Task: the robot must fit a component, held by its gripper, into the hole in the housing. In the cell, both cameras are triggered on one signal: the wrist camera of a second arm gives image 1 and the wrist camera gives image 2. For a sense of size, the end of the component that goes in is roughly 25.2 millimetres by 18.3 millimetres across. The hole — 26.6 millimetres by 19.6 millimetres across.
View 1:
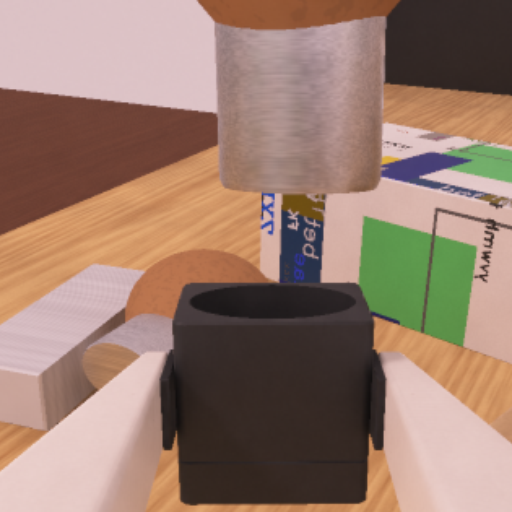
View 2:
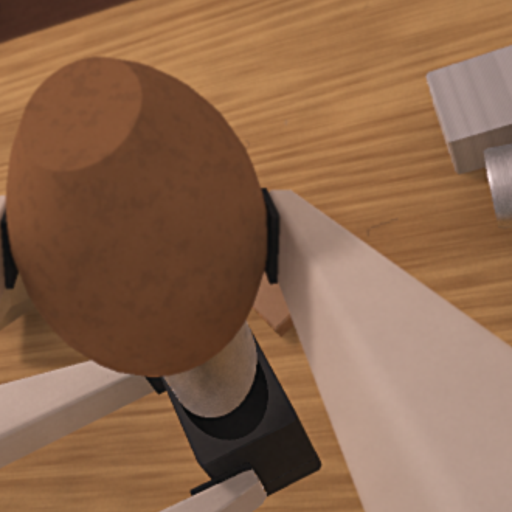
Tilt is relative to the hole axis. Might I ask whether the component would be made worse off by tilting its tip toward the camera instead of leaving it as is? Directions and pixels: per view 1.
Yes
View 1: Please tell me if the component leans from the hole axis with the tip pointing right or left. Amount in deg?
1° right
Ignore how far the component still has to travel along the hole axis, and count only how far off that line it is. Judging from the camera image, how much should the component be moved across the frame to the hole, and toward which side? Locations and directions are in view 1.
4.0 mm toward the left
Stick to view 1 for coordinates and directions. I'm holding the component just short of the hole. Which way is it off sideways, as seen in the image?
Right.
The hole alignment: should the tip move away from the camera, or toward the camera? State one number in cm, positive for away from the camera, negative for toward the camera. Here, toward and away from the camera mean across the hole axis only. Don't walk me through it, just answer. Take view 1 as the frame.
-0.17
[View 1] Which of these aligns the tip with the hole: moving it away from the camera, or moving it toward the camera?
toward
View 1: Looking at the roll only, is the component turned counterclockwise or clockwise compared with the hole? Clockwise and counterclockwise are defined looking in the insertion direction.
clockwise
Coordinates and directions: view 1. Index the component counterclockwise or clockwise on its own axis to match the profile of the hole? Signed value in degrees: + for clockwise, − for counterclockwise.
-20
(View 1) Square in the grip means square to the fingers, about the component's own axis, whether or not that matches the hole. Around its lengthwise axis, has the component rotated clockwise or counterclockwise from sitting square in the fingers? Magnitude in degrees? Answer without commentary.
0°
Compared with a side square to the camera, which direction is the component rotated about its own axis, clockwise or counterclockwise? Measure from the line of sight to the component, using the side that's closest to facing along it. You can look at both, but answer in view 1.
clockwise
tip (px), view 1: [298, 186]
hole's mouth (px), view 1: [272, 300]
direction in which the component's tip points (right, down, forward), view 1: [0.01, 0.94, 0.34]
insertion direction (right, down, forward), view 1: [0.00, 0.93, 0.37]
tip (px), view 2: [212, 361]
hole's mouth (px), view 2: [220, 384]
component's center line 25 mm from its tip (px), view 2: [178, 296]
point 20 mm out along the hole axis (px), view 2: [194, 343]
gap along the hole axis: 1.76 cm
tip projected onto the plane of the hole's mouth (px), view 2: [234, 396]
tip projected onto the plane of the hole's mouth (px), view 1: [297, 297]
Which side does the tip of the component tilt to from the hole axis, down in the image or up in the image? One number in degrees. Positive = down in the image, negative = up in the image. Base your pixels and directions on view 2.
+1
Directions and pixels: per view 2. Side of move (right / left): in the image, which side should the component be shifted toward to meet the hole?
Left
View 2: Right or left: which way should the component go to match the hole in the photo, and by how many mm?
Left, 2.9 mm
